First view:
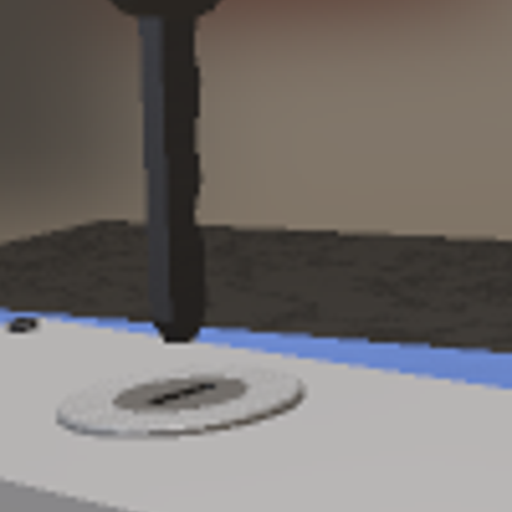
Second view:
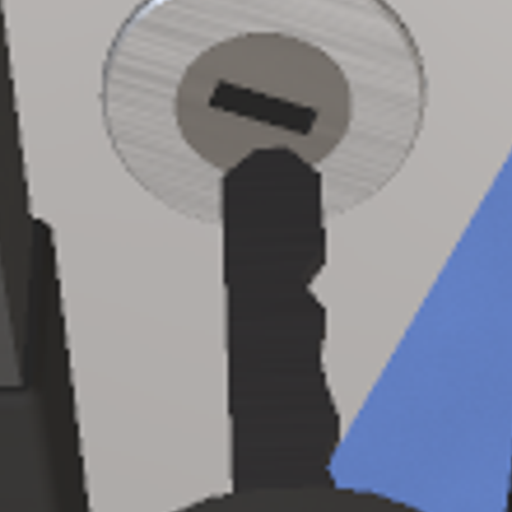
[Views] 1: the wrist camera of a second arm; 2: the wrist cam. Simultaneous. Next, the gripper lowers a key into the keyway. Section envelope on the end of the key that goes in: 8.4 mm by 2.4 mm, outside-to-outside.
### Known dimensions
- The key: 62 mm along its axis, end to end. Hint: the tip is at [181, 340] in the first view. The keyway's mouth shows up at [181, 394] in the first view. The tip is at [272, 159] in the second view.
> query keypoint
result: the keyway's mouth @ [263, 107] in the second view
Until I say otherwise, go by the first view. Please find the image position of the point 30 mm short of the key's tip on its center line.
[171, 56]
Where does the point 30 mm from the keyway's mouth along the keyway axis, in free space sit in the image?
[152, 113]
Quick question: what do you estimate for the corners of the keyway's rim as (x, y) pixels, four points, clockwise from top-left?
[141, 402], [204, 383], [221, 386], [158, 405]
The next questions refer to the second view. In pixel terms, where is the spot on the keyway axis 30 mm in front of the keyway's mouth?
[269, 382]
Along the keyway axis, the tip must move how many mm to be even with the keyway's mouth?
5.7 mm
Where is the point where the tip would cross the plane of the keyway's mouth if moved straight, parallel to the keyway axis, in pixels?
[271, 110]
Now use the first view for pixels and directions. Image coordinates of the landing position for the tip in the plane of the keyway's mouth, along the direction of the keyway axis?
[186, 392]
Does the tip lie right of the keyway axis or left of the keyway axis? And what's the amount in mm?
Right, 0.5 mm
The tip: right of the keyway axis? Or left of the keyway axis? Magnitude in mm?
Right, 0.5 mm
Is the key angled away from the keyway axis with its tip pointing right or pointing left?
Left
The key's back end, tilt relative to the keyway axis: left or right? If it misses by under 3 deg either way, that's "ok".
Right
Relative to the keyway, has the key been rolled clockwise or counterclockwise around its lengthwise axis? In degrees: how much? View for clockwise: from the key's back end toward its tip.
Counterclockwise, 21 deg
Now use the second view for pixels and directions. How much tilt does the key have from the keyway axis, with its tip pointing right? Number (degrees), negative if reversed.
-1
